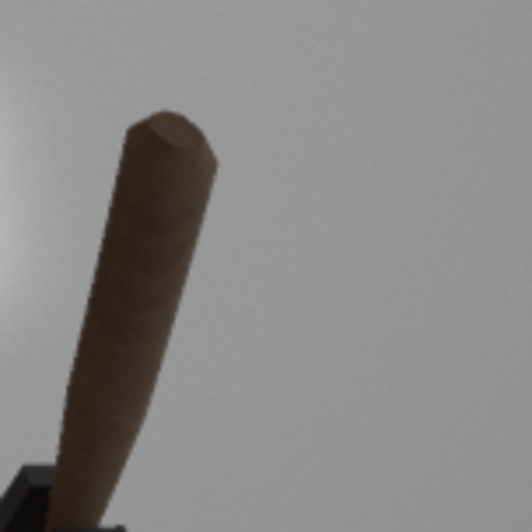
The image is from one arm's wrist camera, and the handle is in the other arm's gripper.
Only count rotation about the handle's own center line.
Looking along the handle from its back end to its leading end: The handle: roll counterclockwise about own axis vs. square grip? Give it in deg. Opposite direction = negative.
-14
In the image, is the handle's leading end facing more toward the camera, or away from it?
Toward
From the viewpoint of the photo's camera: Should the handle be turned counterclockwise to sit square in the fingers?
No
